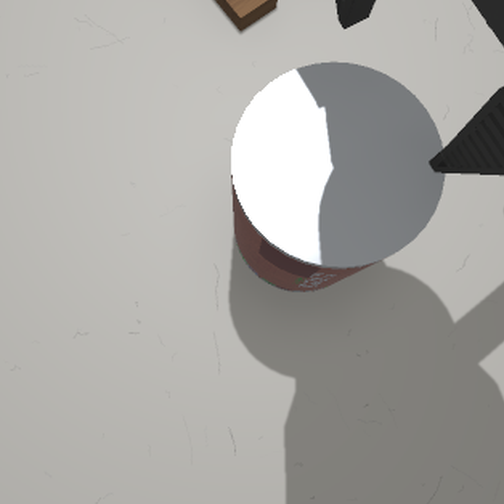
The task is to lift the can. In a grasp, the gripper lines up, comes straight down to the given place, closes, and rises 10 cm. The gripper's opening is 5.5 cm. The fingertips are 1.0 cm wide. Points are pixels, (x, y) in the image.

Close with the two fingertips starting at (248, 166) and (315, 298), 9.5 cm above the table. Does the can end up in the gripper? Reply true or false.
false
